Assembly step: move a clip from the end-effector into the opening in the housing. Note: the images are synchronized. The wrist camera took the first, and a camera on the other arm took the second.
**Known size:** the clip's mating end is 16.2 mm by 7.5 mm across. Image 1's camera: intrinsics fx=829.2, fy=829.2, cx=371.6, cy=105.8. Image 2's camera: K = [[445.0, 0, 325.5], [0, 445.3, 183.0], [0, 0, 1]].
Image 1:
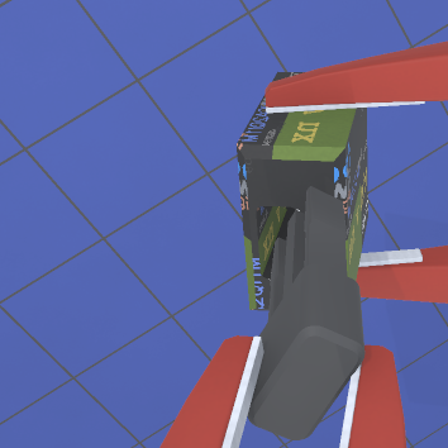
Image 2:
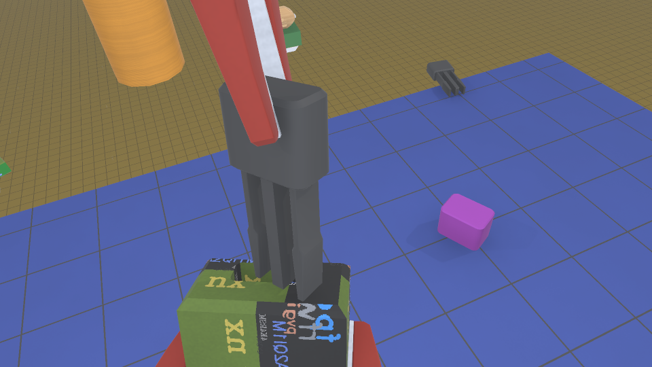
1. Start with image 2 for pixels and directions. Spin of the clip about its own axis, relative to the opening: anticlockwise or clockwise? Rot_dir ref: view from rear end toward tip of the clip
clockwise
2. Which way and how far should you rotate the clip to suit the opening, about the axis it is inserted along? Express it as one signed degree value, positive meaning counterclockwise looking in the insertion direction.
+31°
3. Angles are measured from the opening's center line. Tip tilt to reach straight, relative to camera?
8° toward the camera.
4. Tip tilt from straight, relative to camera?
8° away from the camera.
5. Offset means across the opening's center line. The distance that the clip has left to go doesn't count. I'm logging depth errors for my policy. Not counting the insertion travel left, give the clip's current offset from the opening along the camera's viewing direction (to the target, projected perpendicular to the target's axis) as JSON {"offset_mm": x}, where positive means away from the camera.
{"offset_mm": -8.3}
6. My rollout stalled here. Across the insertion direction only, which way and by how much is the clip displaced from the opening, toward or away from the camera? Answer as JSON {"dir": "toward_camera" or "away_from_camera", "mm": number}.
{"dir": "toward_camera", "mm": 8.3}
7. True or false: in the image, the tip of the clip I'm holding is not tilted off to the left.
True
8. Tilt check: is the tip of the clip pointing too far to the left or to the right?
right
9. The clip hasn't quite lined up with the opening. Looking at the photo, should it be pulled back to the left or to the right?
It should be pulled back to the left.
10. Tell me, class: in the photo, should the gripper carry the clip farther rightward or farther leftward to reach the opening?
It should carry it farther leftward.
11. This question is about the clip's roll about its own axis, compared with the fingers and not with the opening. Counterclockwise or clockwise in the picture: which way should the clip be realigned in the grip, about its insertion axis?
counterclockwise
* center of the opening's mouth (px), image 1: (278, 243)
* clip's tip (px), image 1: (308, 222)
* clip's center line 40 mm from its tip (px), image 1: (305, 357)
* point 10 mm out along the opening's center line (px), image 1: (268, 271)
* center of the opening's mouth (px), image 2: (266, 272)
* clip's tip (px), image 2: (288, 279)
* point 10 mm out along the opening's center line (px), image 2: (264, 237)
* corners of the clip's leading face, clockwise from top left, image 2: (255, 276), (275, 259), (322, 282), (302, 301)
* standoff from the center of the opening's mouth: 3.0 mm
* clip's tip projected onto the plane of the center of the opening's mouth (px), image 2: (289, 289)
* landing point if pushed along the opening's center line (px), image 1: (311, 214)
